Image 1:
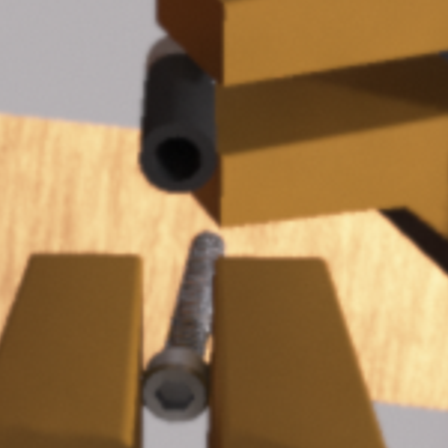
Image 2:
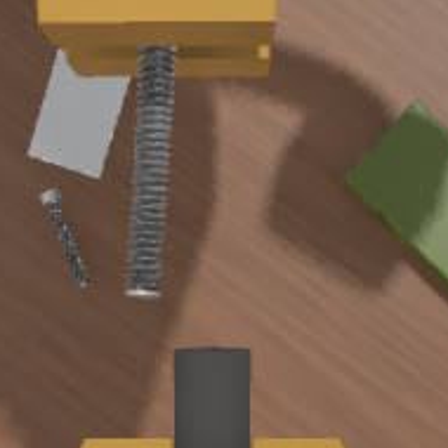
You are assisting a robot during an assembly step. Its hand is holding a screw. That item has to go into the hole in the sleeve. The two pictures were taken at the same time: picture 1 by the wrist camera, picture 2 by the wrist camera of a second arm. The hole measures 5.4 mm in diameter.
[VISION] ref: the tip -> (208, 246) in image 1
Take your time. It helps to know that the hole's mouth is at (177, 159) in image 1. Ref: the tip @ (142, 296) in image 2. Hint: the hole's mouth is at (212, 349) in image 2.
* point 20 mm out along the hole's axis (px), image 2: (212, 159)
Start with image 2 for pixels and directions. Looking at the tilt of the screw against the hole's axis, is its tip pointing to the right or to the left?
left
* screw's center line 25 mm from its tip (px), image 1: (180, 367)
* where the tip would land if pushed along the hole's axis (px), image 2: (143, 351)
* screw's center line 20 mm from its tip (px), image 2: (155, 101)
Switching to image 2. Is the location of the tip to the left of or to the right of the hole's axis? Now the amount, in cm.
left, 0.7 cm
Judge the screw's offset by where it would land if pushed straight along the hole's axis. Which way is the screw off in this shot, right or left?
It's off to the left.
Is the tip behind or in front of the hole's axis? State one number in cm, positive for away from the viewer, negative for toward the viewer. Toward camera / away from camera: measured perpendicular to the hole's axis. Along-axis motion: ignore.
-0.3
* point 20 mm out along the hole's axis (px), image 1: (174, 254)
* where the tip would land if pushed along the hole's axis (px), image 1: (207, 219)
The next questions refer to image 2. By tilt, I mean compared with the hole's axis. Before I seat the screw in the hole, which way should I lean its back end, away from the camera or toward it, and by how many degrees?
Toward the camera, by 6.1 degrees.
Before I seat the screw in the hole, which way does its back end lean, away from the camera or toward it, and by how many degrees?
Away from the camera, by 6.1 degrees.
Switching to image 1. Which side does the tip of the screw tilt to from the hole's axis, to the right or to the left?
right
